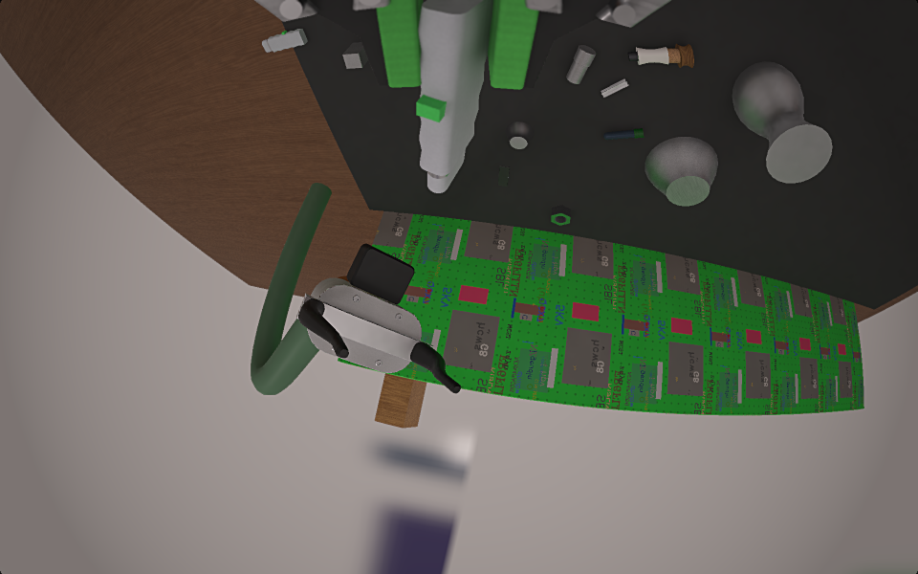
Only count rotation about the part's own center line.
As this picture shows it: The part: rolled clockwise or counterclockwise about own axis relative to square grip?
clockwise
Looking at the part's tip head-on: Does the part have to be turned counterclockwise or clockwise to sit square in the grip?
clockwise
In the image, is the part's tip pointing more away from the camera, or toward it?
away
